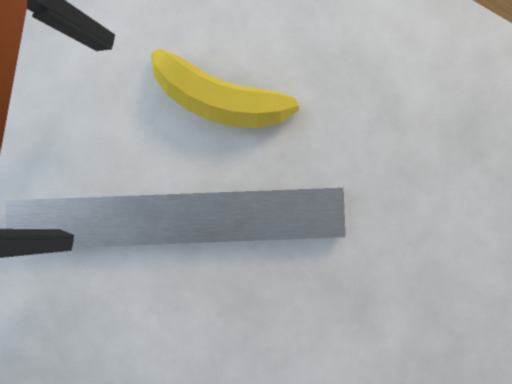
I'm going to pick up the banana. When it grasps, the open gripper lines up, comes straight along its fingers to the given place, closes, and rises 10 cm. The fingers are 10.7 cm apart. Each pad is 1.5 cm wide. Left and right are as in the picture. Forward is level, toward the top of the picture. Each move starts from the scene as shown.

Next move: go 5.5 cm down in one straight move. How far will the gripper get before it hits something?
About 3.6 cm

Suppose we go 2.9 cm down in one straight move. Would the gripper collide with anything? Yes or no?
No

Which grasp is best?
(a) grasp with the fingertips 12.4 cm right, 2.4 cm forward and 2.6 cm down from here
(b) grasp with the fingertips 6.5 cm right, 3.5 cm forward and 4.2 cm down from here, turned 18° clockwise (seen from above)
(b)
